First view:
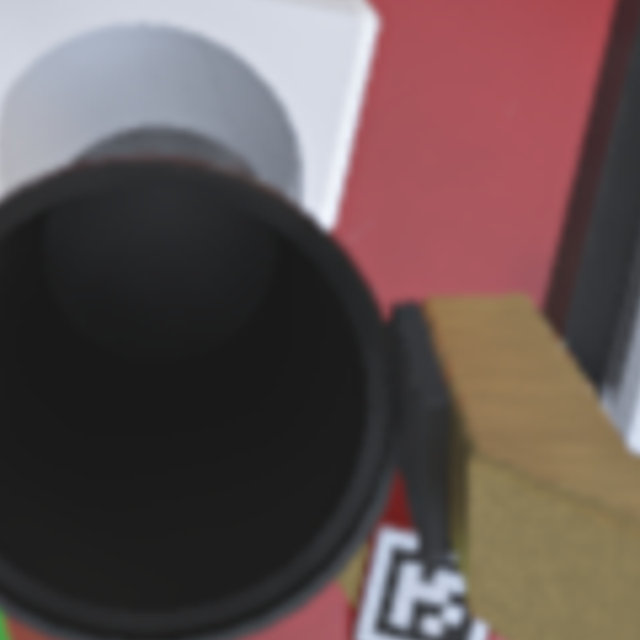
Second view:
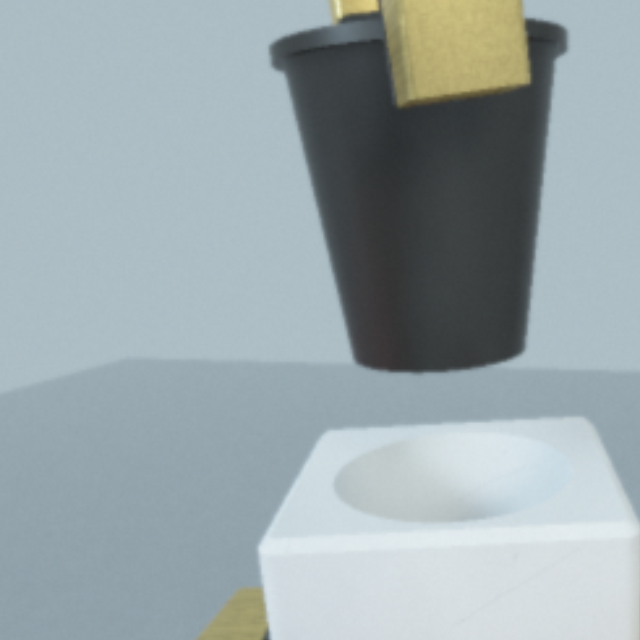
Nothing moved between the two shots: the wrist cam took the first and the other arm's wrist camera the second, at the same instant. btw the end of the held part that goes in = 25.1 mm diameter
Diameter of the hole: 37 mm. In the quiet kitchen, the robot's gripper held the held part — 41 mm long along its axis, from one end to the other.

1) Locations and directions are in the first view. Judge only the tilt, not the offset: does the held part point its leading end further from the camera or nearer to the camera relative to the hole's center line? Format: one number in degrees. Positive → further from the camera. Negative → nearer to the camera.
0
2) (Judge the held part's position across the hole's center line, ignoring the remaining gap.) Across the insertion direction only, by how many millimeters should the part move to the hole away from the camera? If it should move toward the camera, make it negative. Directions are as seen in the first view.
-1 mm
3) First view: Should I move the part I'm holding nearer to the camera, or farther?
I should move it nearer.
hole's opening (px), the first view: (140, 184)
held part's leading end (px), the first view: (159, 247)
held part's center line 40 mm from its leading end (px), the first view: (145, 405)
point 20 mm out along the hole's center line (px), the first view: (133, 237)
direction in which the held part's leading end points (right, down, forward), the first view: [0.02, -0.11, 0.99]
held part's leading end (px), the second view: (439, 351)
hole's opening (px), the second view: (453, 471)
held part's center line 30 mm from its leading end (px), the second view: (425, 134)
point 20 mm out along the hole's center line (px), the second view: (444, 345)
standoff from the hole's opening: 20 mm
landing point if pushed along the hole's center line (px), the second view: (448, 478)
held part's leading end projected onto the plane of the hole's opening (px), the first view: (163, 194)
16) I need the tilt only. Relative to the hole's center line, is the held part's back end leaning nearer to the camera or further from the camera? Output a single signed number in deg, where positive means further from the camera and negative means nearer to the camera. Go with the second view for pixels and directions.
0
